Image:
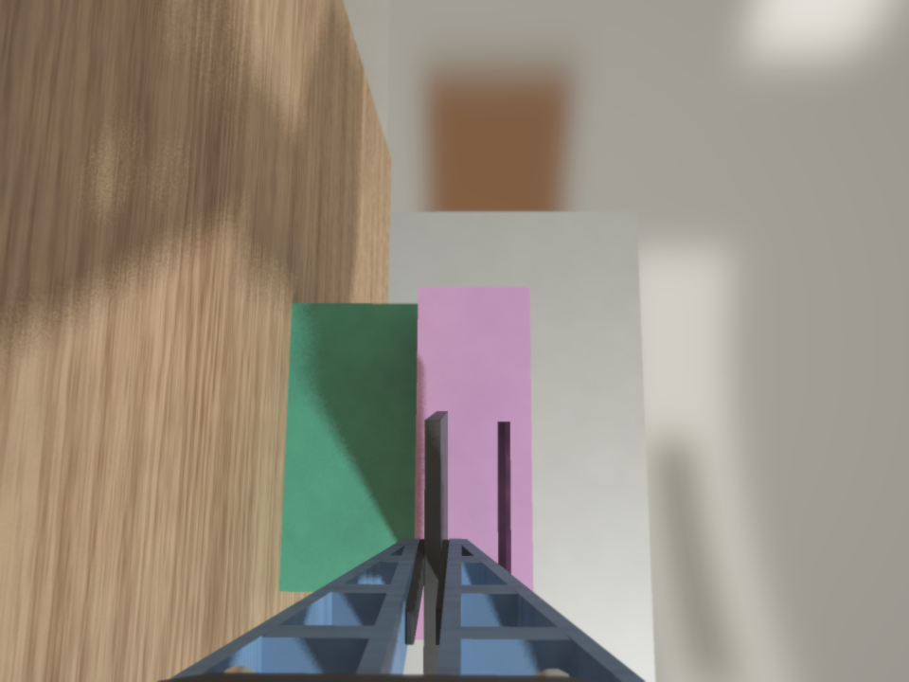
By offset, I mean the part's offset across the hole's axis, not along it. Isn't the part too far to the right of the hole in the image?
No
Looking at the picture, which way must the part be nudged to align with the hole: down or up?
Down
